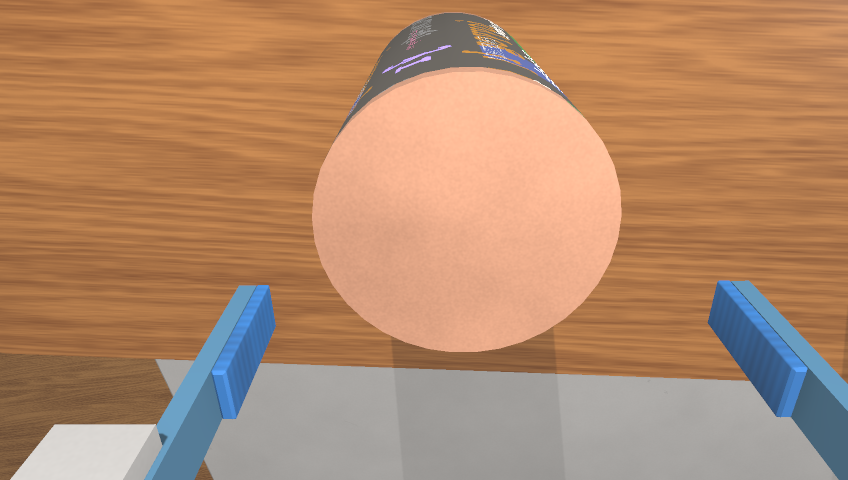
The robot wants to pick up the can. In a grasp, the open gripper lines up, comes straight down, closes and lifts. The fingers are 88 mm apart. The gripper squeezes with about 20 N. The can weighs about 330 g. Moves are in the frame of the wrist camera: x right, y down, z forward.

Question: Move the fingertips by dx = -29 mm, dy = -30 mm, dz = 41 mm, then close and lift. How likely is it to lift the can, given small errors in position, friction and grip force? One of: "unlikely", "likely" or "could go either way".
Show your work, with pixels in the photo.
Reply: Open fingertips: [204, 178] and [527, 173]
Their height above the table: 86 mm
Way in: a finger hits the can at [561, 209].
Answer: unlikely

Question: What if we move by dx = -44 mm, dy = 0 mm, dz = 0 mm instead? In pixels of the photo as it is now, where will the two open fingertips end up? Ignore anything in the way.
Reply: [57, 305] and [491, 301]

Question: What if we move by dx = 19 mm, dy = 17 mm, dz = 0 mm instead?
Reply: [365, 386] and [806, 384]

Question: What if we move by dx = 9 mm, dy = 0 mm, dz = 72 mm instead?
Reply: [357, 280] and [626, 277]

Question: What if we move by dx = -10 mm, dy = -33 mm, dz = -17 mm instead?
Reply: [191, 128] and [703, 119]

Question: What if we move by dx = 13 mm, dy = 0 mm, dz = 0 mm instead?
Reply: [335, 305] and [774, 301]

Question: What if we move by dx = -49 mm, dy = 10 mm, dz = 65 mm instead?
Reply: [173, 315] and [451, 312]
